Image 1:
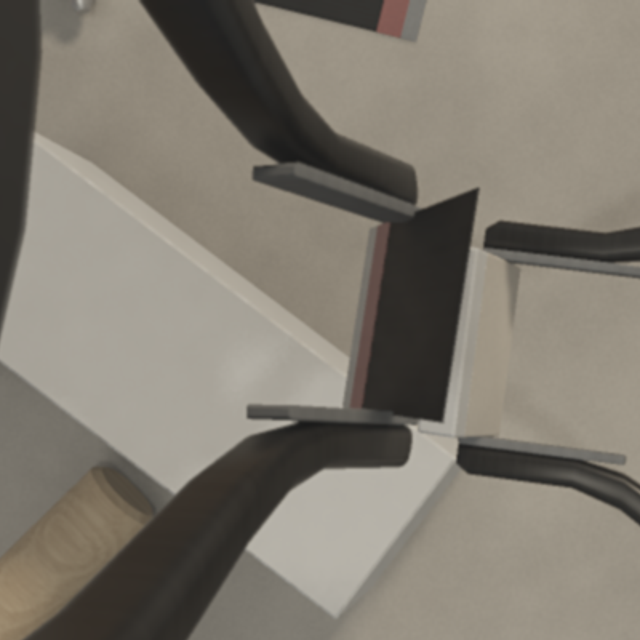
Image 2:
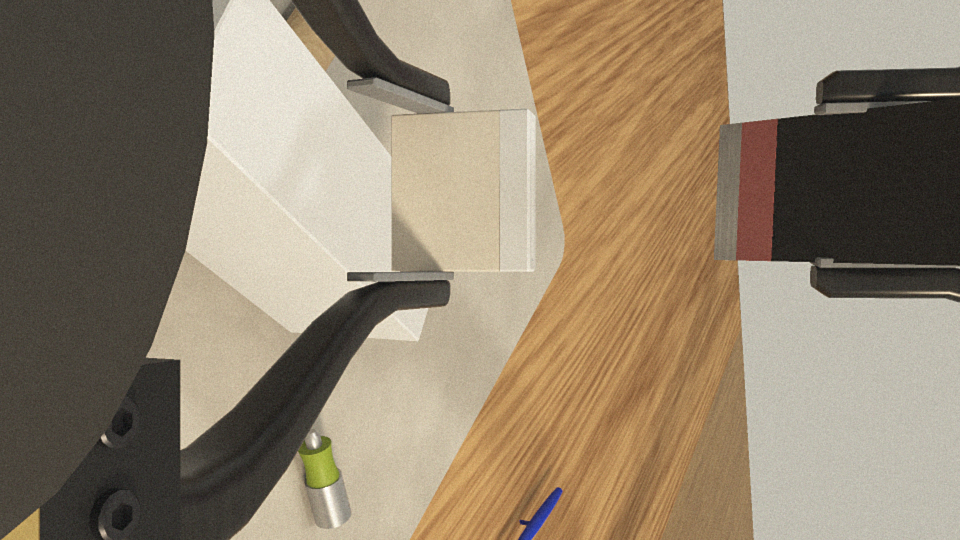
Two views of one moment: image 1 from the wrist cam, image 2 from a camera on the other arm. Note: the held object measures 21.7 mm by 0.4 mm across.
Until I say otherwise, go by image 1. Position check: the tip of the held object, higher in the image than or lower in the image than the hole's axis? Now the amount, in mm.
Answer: higher, 1 mm

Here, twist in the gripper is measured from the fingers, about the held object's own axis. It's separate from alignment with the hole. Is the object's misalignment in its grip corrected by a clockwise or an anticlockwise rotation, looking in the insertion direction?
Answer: Anticlockwise

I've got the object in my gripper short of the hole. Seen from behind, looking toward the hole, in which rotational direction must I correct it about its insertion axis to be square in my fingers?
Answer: Counter-clockwise

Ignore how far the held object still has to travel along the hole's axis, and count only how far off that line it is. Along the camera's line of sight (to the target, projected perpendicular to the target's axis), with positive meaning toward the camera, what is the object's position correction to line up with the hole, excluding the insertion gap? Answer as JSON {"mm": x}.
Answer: {"mm": 2}

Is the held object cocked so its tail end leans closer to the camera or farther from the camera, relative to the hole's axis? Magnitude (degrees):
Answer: closer, 34°

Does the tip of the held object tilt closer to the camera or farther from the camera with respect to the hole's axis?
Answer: farther

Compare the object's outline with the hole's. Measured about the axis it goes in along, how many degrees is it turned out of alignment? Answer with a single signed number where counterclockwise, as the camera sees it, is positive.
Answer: -2 degrees

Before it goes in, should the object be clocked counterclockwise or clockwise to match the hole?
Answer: counterclockwise

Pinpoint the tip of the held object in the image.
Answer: (357, 318)

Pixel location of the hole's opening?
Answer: (447, 340)

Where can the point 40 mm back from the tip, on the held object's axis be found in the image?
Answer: (455, 306)

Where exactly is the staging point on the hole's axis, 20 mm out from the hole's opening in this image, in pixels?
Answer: (398, 331)

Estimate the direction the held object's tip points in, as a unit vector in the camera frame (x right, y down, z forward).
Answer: [-0.32, -0.05, 0.95]

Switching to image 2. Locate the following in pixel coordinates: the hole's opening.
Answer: (532, 191)

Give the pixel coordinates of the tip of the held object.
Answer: (717, 192)

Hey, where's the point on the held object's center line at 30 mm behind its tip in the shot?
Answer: (911, 183)

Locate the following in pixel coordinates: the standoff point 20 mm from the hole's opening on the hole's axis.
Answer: (654, 188)

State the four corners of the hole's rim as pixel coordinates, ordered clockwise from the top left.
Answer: (532, 123), (533, 124), (533, 258), (532, 258)

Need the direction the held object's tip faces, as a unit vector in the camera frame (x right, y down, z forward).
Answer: [-0.66, -0.03, 0.75]

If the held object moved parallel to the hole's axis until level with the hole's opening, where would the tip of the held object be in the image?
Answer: (534, 196)

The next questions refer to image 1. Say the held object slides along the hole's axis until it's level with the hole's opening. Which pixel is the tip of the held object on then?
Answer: (435, 334)

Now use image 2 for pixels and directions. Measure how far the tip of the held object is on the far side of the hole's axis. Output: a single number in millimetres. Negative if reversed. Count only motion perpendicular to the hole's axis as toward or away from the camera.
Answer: 2

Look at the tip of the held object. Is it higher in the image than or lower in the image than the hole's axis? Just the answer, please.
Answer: lower

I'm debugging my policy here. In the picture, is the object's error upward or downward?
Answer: Downward
